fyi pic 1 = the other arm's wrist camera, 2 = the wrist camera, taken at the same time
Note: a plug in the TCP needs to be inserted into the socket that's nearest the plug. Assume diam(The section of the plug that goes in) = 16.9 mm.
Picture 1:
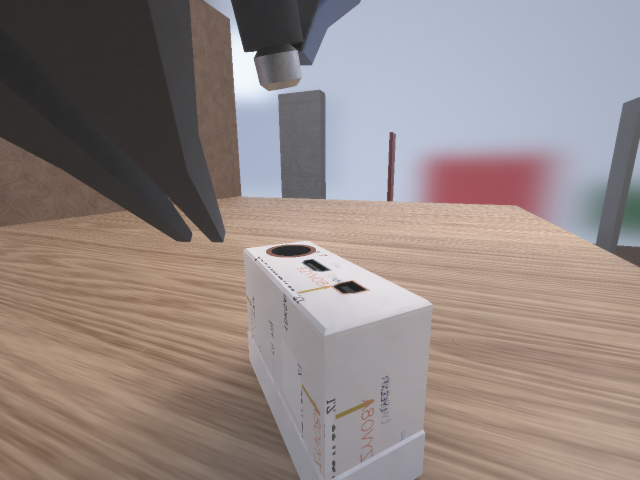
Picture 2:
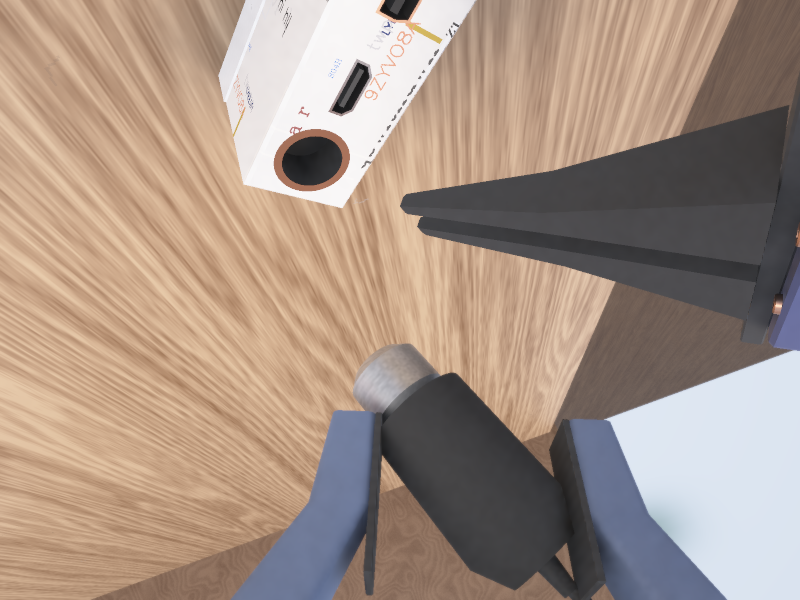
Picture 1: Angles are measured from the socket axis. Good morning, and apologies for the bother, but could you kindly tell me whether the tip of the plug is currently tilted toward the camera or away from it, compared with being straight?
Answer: Away

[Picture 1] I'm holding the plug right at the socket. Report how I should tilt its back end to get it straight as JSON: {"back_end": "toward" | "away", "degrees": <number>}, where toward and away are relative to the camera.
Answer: {"back_end": "away", "degrees": 17}

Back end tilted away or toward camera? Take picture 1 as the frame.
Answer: toward

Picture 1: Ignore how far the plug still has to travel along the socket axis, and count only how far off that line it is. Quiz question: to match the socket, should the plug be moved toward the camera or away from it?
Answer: Toward it

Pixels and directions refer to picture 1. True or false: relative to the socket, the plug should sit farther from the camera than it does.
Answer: False

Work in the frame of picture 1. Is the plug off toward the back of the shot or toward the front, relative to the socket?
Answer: Toward the back

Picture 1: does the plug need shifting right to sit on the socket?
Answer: yes

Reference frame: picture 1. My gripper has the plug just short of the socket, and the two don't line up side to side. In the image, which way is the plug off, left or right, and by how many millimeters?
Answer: Left, 1 mm

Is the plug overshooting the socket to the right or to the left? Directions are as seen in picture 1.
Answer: left

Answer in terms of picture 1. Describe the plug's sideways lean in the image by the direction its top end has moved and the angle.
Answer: Left, 11°

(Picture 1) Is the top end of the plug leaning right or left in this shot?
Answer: Left.

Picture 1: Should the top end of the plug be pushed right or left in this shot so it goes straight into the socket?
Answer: Right.
